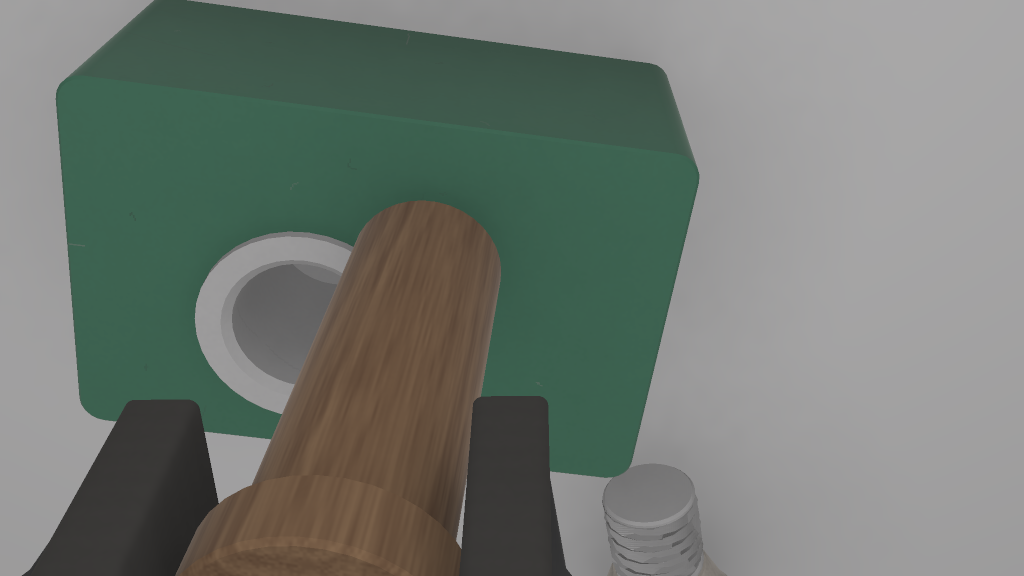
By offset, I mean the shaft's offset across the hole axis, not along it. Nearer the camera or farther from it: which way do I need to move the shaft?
Farther from it.
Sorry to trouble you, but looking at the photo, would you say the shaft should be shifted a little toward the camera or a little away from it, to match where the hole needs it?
away
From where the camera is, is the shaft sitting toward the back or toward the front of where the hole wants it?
front
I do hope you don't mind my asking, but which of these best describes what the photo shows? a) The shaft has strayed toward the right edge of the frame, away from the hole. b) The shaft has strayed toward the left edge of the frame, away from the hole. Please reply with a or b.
a
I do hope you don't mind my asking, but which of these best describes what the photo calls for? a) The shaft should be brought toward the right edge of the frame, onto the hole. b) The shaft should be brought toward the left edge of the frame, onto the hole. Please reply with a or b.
b
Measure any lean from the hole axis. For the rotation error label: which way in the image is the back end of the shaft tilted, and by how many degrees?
Left, 3.2°
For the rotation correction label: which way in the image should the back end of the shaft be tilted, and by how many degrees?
Right, 3.2°
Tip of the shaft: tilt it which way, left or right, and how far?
3.2° to the left
